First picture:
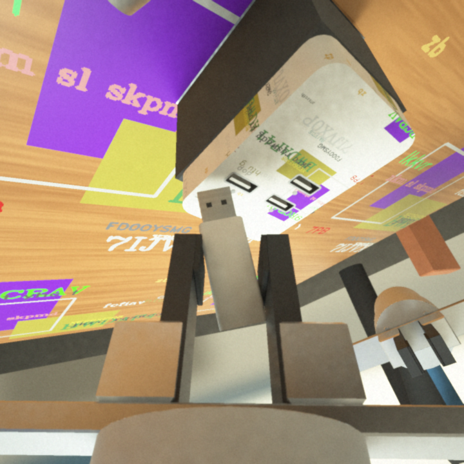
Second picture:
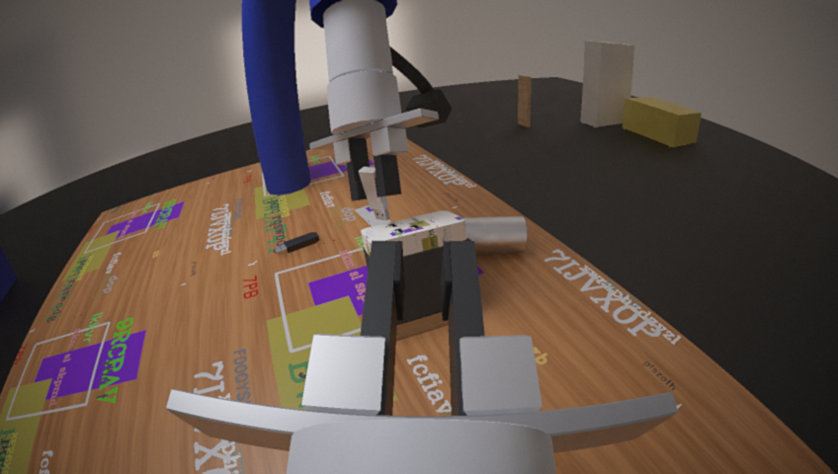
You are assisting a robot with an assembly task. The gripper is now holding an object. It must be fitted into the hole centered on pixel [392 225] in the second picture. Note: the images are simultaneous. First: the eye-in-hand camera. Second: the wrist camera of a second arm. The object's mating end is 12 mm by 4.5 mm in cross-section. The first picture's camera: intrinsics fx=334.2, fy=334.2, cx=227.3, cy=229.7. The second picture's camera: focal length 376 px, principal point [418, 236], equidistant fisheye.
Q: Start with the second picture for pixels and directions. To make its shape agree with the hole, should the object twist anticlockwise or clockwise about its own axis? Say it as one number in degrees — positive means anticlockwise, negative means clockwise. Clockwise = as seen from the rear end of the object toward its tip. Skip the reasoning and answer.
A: -39
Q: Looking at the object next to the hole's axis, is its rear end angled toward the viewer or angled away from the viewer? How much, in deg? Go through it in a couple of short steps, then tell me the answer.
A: If it were straight, the object would be seen about 77° from end-on
It's seen about 58° from end-on
Its rear end leans 77 - 58 = 19° toward the viewer, so its tip points away from the viewer
Final answer: toward, 19°
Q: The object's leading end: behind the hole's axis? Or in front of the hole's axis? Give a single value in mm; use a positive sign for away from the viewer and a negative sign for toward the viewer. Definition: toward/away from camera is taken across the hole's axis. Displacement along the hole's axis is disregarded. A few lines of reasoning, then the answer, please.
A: The second picture: tip at [383, 218], hole at [392, 225]
The first picture: tip at [213, 191], hole at [241, 183]
Let g be the gap along the axis, d the offset away from the second picture's camera, and s the offset to the right in the second picture
s ≈ -6.8 mm
In the second picture it looks 7.3 mm out along the axis: 0.97 g + 0.24 d = 7.3
In the first picture it looks 1.4 mm out along the axis: 0.74 g - 0.56 d - 0.37 s = 1.4
Solving: g = 5.3 mm, d = 9.0 mm
Final answer: 9.0
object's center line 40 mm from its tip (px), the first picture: [237, 302]
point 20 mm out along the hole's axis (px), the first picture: [247, 226]
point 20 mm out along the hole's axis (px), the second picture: [388, 202]
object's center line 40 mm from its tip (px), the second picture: [370, 178]
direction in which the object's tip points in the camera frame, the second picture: [0.20, 0.78, 0.60]
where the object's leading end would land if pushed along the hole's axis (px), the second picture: [384, 224]
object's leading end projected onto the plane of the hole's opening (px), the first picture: [212, 180]
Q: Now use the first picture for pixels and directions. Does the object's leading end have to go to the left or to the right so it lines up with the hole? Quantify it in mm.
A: right, 10.7 mm
